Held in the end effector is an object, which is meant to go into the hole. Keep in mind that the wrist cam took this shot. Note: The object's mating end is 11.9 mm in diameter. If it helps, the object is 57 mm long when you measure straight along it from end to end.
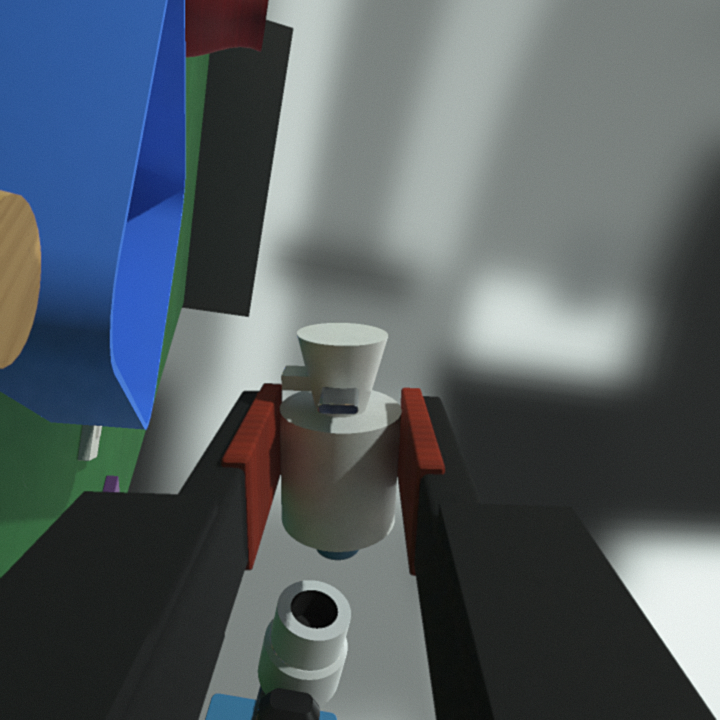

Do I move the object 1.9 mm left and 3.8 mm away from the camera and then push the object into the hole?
No. That move goes the wrong way. Swing the object's rear end 11° right, pivoting on its tip. Shift the object 1.9 mm left and 3.8 mm towards the camera. Then guide it straight in.
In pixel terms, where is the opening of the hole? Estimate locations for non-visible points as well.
x=314, y=608
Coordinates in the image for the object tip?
x=337, y=545
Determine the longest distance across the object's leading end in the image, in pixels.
44
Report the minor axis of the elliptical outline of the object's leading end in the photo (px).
28
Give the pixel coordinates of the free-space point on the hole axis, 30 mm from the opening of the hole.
x=337, y=514
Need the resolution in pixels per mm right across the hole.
3.8
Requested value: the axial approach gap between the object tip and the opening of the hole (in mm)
18.1
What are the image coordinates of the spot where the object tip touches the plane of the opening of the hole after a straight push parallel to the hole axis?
x=324, y=599
